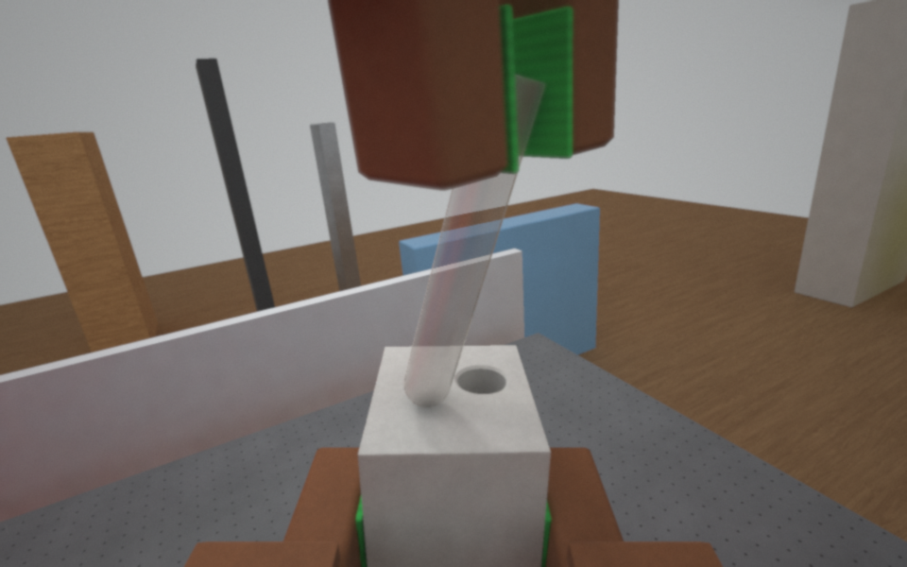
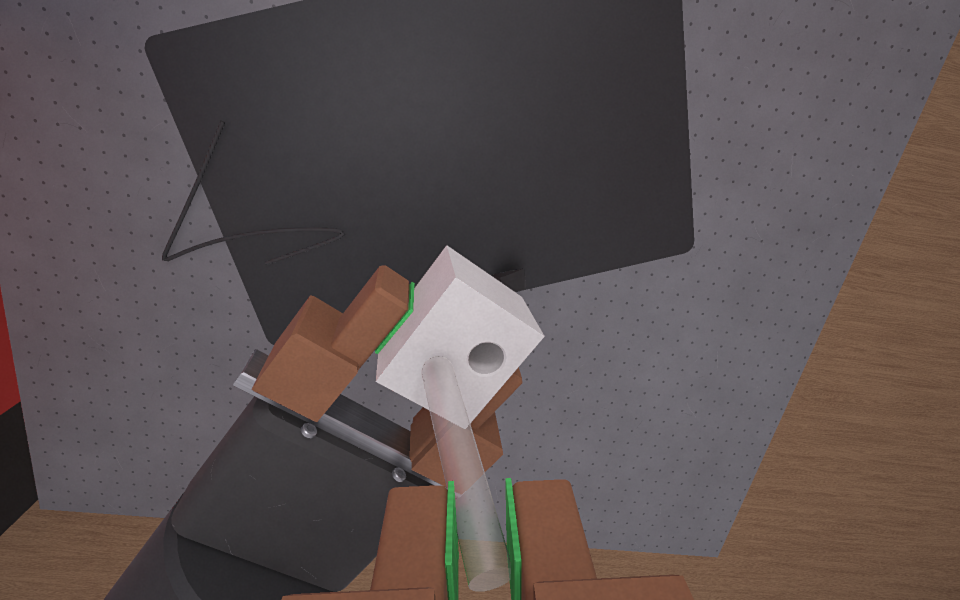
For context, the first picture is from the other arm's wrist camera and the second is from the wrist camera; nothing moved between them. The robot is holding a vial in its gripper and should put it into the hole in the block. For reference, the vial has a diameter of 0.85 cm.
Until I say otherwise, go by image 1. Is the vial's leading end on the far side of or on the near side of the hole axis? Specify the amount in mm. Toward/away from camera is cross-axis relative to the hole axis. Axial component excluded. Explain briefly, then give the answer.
Image 1: leading end at (422, 400), hole at (481, 378)
Image 2: leading end at (434, 361), hole at (486, 359)
Let g be the gap along the axis, d the offset away from image 1's camera, and s the offset to the right in image 1
s ≈ -11.5 mm
In image 1 it looks -4.3 mm out along the axis: 0.85 g + 0.52 d + 0.04 s = -4.3
In image 2 it looks -3.7 mm out along the axis: 0.52 g - 0.5 d + 0.69 s = -3.7
Solving: g = 0.4 mm, d = -8.0 mm
=> 8.0 mm to the near side
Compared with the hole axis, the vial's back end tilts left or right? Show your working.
Leading end at (422, 400)
30 mm back along its center line: (463, 256)
If it were straight, that would be at (417, 243)
The difference has a component of 45.7 px right
At about 6.25 px/mm, that's 45.7 / 6.25 = 7.3 mm
Its back end leans asin(7.3 / 30) = 14° that way, so its leading end points left
=> Right
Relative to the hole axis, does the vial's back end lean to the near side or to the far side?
Near side
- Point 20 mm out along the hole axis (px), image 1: (483, 285)
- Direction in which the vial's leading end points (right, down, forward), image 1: [-0.24, 0.87, 0.44]
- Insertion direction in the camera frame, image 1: [0.00, 0.94, 0.34]
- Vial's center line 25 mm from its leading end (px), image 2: (454, 436)
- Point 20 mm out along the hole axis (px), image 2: (499, 402)
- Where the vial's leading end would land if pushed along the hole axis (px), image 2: (434, 360)
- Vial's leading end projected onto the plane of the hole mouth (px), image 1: (422, 402)
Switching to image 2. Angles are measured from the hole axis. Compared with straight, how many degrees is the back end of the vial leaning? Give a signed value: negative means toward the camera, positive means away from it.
+15°
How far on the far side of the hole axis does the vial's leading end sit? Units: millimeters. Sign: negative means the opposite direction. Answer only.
-3.2
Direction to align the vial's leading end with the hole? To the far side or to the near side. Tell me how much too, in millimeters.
3.2 mm to the far side
